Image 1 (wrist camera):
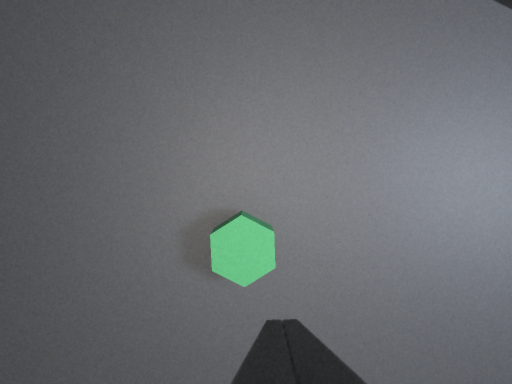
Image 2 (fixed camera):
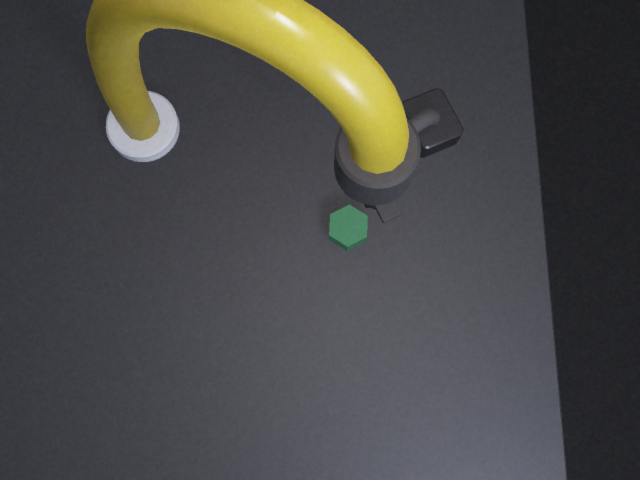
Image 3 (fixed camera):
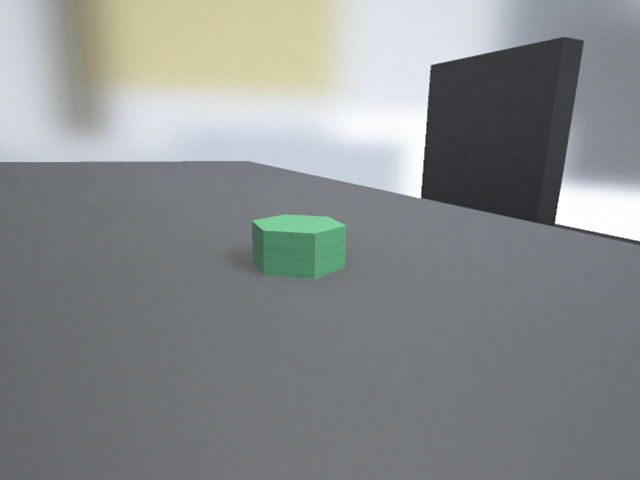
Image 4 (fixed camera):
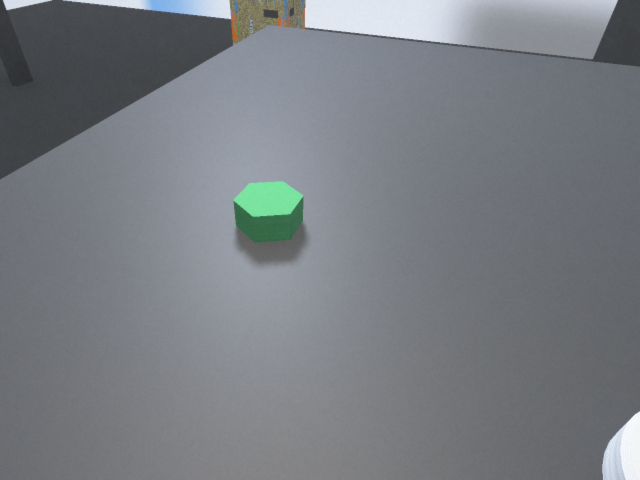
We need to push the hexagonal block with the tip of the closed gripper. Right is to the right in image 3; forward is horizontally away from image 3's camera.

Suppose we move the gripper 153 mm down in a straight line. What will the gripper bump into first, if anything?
The hexagonal block
